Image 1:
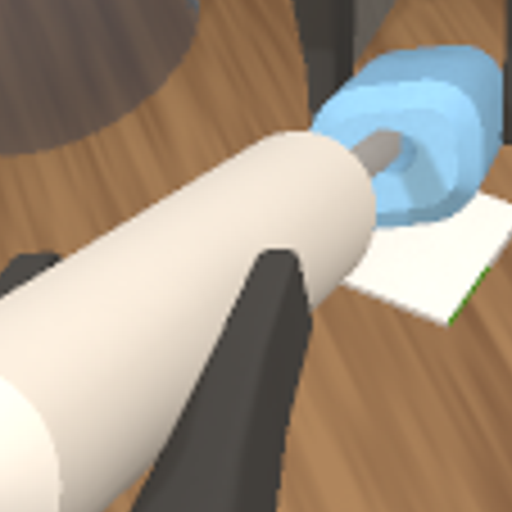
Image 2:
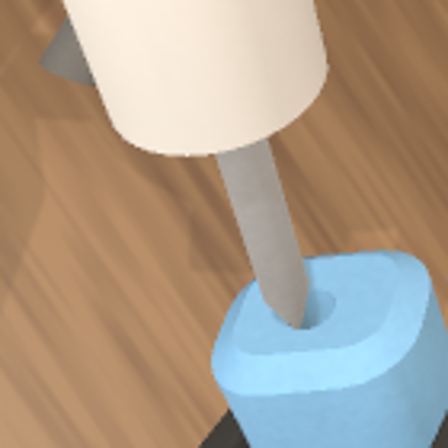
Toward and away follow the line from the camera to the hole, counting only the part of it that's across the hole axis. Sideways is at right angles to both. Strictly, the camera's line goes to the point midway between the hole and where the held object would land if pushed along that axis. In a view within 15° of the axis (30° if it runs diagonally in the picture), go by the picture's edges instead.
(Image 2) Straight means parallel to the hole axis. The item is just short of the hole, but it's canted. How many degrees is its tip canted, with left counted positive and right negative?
+3°

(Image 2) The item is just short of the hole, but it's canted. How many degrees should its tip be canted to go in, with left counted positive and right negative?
-3°

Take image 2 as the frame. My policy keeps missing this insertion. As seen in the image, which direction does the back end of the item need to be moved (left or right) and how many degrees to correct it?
Left, 3 degrees

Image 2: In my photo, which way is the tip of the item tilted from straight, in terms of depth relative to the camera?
Away from the camera

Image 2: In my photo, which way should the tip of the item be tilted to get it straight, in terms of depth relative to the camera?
Toward the camera

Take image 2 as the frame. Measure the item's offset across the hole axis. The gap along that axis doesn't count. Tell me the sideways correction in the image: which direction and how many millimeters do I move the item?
Right, 1.1 mm

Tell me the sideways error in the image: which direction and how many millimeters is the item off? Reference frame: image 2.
Left, 1.1 mm

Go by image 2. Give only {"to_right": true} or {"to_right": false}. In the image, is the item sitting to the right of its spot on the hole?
{"to_right": false}

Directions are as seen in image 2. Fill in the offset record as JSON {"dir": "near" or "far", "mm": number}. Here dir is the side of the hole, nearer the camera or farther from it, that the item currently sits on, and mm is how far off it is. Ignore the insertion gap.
{"dir": "near", "mm": 1.1}
